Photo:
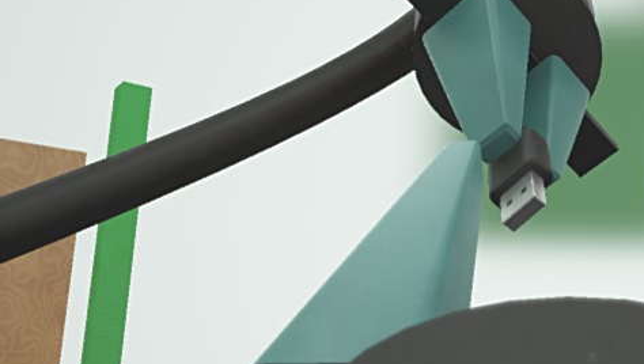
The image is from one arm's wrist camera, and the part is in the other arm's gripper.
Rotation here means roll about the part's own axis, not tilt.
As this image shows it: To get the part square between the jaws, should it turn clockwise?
yes
